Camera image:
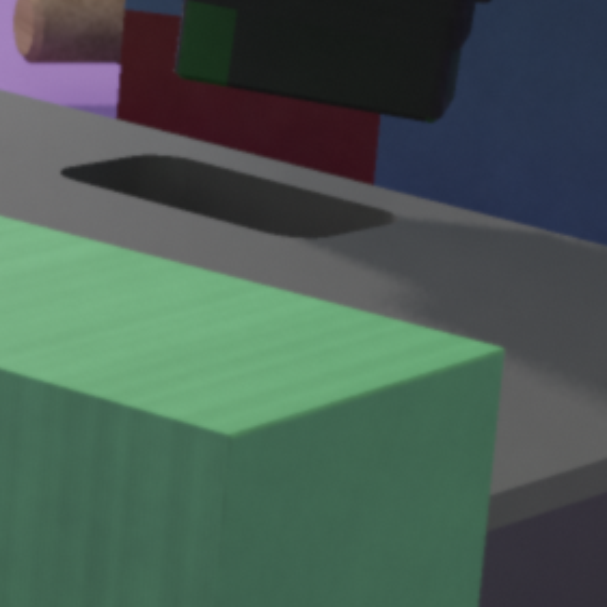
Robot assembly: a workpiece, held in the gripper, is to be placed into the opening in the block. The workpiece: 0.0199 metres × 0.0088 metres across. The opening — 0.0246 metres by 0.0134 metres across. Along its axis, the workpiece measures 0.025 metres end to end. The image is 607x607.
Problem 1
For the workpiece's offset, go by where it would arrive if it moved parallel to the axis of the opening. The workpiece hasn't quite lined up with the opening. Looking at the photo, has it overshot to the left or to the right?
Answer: It has overshot to the right.
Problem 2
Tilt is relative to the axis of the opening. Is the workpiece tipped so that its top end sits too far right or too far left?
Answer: right
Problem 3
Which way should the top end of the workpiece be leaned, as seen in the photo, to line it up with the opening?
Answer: Left
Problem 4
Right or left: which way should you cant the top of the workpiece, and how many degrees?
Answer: Left, 3 degrees
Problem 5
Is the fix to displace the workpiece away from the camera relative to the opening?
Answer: No
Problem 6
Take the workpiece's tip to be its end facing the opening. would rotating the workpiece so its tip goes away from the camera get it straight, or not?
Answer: no
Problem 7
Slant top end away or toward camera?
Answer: away
